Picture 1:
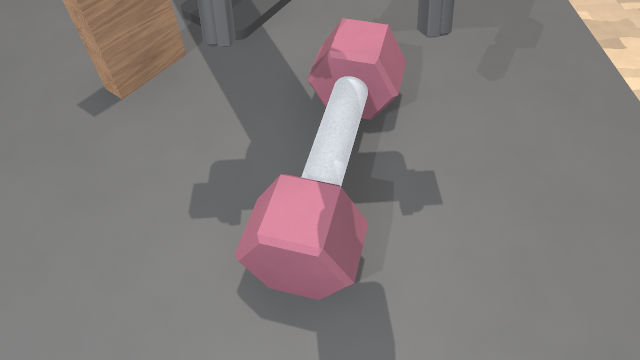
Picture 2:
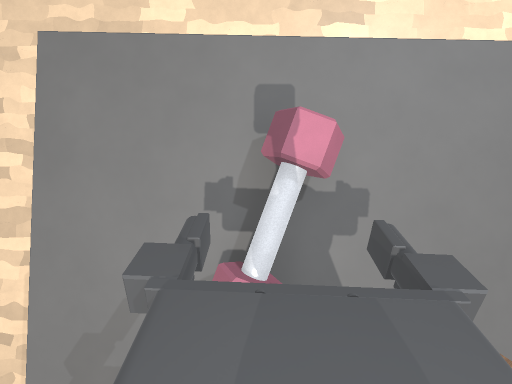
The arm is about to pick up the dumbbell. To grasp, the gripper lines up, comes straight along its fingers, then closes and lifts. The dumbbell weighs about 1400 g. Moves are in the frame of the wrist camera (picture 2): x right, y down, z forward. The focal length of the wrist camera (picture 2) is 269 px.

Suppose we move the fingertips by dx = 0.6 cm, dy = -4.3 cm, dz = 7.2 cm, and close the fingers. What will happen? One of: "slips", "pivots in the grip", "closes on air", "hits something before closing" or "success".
slips

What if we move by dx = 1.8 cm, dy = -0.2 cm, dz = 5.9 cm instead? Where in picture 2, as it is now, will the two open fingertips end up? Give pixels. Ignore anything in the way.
(244, 216) and (360, 221)

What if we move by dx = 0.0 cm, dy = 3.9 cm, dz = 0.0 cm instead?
(210, 294) and (369, 301)
